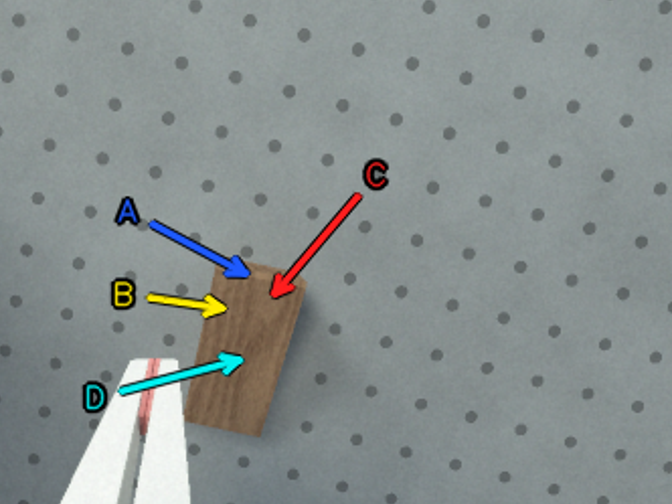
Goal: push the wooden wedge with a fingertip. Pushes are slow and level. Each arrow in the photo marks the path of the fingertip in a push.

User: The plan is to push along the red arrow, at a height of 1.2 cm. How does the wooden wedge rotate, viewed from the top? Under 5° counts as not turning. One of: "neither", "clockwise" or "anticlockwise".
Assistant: neither
